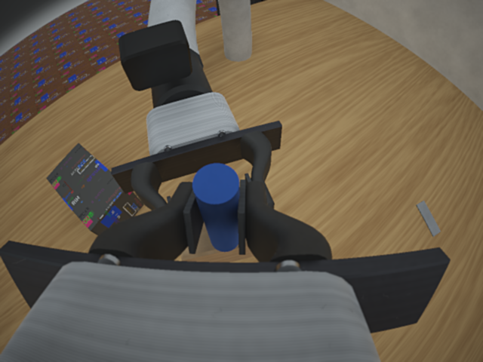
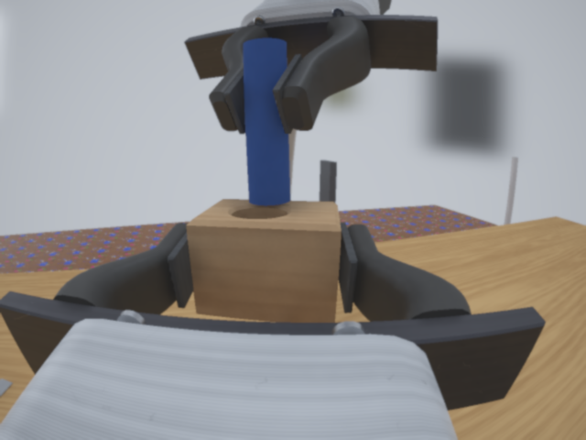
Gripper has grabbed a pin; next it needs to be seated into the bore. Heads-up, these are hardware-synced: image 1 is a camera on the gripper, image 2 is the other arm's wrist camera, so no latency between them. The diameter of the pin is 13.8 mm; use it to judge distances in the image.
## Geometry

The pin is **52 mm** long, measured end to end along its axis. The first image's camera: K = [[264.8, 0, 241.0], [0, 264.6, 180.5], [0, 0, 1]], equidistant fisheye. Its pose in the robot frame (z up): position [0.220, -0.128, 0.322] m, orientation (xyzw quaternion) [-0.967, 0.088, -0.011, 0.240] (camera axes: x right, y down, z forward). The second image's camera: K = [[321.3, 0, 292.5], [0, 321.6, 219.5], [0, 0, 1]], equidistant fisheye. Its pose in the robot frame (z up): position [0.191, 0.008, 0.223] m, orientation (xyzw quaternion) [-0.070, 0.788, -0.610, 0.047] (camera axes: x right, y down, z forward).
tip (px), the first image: [225, 237]
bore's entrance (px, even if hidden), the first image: [222, 215]
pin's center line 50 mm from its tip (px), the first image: [216, 185]
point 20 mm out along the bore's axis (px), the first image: [217, 198]
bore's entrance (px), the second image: [259, 210]
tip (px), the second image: [269, 200]
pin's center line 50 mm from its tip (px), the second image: [264, 48]
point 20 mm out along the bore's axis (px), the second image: [258, 143]
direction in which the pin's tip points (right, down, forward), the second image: [0.03, 0.96, 0.28]
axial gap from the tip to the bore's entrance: 0.7 mm
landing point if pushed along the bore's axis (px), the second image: [269, 202]
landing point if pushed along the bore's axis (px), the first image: [225, 238]
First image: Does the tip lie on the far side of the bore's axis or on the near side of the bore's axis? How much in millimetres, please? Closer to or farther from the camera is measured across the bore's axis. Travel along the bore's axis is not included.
near side, 11.7 mm
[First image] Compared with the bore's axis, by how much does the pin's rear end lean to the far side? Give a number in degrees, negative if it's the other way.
+1
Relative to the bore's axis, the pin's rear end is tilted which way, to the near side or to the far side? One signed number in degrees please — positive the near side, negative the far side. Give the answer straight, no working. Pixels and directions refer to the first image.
-1
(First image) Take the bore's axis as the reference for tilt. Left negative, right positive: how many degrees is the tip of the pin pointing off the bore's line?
-2°
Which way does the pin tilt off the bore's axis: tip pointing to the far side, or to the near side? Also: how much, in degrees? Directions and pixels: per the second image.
far side, 1 degree
